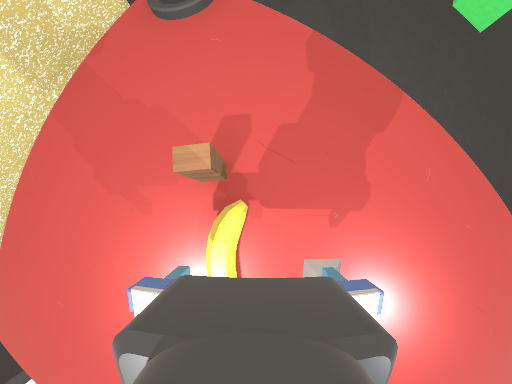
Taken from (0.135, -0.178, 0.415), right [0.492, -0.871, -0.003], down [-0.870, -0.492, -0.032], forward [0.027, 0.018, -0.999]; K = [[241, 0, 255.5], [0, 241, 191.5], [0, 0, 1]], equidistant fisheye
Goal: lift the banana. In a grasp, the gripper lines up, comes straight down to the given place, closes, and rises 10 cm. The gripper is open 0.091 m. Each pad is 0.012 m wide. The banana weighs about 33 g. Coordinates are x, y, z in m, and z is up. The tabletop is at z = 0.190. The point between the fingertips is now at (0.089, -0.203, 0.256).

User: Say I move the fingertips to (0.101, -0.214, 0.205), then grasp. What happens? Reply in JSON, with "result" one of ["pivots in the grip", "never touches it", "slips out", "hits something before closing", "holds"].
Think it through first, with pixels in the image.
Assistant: Open fingertips: (222, 252) and (323, 252)
Their height above the table: 0.015 m
Way in: a finger hits the banana at (212, 255).
Answer: {"result": "hits something before closing"}
